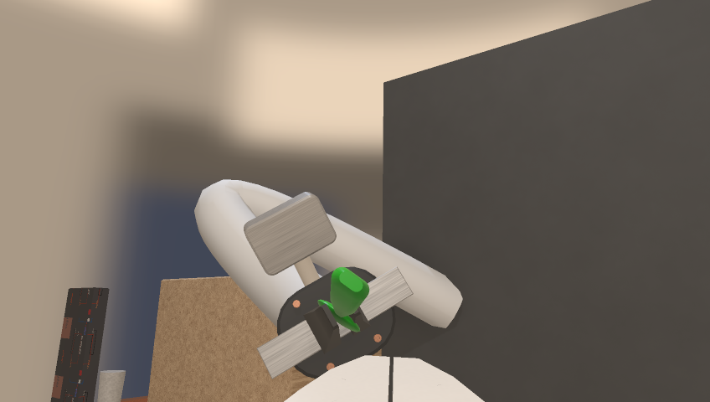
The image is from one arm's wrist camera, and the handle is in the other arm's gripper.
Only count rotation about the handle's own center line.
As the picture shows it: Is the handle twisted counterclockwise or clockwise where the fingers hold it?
Counterclockwise
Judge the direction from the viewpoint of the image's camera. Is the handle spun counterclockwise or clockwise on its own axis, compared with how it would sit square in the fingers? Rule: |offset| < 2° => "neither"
Counterclockwise
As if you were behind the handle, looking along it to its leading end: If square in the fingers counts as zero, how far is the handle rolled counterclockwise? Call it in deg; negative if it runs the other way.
-25
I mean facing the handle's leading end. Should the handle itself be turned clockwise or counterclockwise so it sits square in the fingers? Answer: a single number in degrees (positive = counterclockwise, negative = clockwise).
-25
